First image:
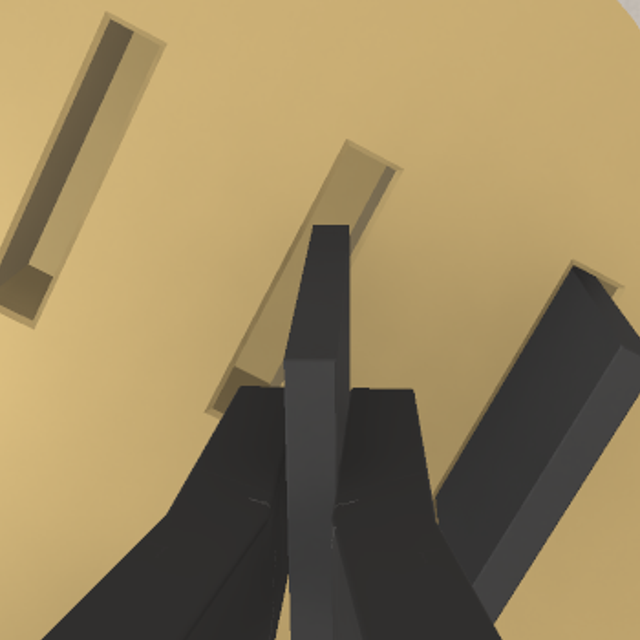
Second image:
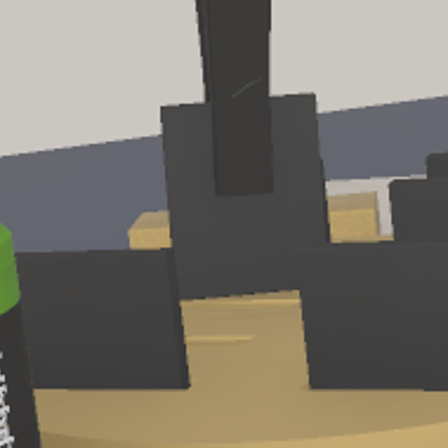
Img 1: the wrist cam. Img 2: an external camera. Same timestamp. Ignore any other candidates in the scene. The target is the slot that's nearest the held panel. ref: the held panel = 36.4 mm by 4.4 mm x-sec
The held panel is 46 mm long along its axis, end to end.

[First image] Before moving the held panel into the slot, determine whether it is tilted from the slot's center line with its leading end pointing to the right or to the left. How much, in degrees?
left, 1°
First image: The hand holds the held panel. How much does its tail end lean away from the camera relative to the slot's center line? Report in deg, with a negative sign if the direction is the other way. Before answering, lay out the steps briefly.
Leading end at [332, 364]
30 mm back along its center line: [321, 470]
If it were straight, that would be at [319, 459]
The difference has a component of 10.5 px further from the camera
At about 9.11 px/mm, that's 10.5 / 9.11 = 1.2 mm
Its tail end leans asin(1.2 / 30) = 2° that way, so its leading end points nearer to the camera
Final answer: +2
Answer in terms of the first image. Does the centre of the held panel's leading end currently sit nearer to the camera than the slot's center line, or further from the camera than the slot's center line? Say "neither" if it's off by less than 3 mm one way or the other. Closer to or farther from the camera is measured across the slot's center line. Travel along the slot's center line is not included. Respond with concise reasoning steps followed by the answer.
The first image: leading end at [332, 364], slot at [301, 294]
The second image: leading end at [251, 292], slot at [217, 304]
Let g be the gap along the axis, d the offset away from the first image's camera, and s the offset to the right in the first image
s ≈ 5.6 mm
In the first image it looks 7.5 mm out along the axis: 0.27 g + 0.96 d - 0.07 s = 7.5
In the second image it looks 1.9 mm out along the axis: 0.97 g - 0.03 d + 0.23 s = 1.9
Solving: g = 0.9 mm, d = 8.0 mm
Final answer: further
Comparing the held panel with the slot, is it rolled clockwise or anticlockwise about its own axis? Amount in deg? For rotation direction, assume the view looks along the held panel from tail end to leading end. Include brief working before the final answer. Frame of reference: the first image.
Across its leading end, its midline runs from [315, 364] to [350, 364]
Matched to the slot, that would run from [317, 356] to [348, 371]
So it's rolled about 28° anticlockwise
Final answer: anticlockwise, 28°
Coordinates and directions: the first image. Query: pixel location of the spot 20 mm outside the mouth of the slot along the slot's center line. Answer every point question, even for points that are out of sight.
[287, 343]
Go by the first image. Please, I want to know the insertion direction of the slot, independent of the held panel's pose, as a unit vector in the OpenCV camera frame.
[0.00, -0.28, 0.96]
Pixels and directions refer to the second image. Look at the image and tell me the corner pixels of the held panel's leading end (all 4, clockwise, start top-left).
[175, 297], [325, 283], [328, 287], [176, 301]
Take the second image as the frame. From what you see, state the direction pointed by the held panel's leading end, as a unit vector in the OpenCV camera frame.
[0.08, 0.98, 0.19]
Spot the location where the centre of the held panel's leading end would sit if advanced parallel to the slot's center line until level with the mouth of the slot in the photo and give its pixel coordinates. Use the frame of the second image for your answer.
[252, 296]
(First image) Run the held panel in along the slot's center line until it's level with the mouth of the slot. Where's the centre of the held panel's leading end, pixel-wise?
[333, 361]
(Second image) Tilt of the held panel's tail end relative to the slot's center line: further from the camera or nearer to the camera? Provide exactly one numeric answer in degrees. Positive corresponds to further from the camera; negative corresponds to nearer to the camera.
+1
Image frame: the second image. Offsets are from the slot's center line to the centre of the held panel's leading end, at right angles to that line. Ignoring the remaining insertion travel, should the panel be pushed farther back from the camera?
No.
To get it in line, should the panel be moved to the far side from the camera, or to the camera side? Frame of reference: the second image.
To the camera side, 4.7 mm.
